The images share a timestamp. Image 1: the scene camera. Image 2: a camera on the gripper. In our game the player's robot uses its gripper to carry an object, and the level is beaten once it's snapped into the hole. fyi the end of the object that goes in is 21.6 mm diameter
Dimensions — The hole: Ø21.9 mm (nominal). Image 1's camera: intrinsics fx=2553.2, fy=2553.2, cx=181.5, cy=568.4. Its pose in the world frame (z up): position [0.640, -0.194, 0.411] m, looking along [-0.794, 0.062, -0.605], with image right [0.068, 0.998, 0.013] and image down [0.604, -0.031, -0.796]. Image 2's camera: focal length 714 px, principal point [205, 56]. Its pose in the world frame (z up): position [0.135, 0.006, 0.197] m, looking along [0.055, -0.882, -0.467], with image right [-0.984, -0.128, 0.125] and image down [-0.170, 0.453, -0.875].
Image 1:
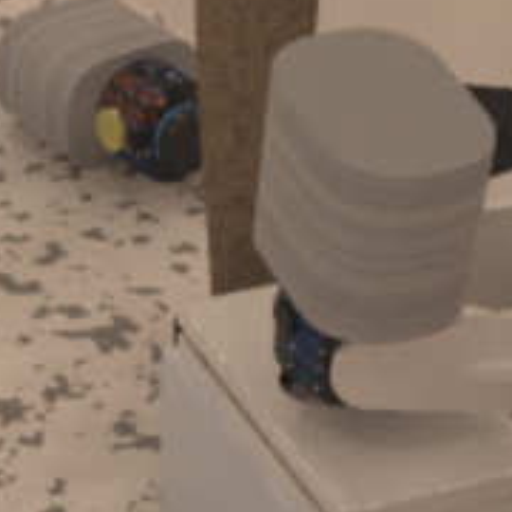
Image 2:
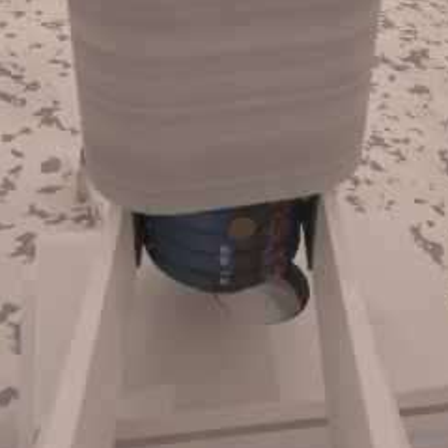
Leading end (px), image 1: [342, 377]
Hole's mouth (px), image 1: [327, 380]
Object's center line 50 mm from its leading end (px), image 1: [366, 206]
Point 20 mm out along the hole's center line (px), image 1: [331, 309]
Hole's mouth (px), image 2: [259, 282]
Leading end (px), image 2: [221, 258]
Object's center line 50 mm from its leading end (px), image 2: [222, 70]
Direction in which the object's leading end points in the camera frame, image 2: [0.01, 0.87, 0.50]
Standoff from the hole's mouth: 6.9 mm
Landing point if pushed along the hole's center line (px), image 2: [217, 281]
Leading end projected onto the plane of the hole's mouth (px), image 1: [340, 402]

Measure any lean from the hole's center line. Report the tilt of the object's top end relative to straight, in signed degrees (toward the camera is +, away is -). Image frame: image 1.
+6.9°

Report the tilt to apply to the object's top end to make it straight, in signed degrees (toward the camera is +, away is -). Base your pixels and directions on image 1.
-6.9°

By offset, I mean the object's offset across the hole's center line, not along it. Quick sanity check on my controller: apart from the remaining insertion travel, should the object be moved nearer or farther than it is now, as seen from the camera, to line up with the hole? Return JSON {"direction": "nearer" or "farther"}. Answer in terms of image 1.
{"direction": "farther"}

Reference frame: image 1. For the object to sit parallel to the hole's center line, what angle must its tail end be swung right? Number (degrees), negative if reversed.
-3.7
